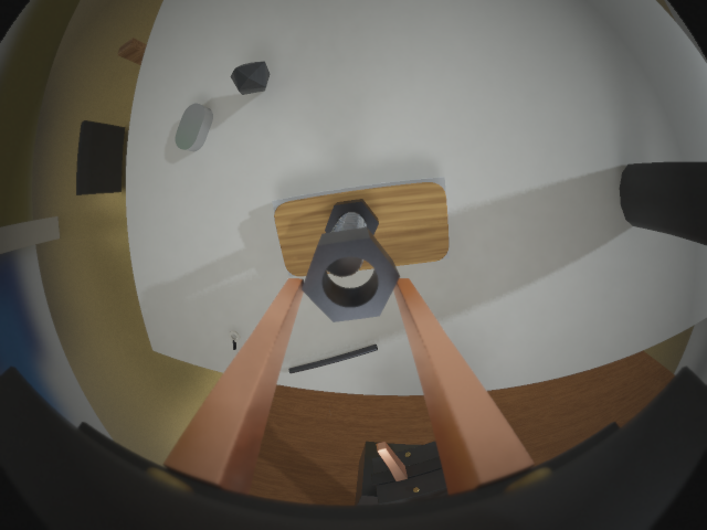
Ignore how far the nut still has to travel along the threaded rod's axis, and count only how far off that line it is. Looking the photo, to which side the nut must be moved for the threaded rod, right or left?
Left

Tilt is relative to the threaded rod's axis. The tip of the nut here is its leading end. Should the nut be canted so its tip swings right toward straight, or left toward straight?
Right

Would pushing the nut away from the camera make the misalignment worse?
Yes
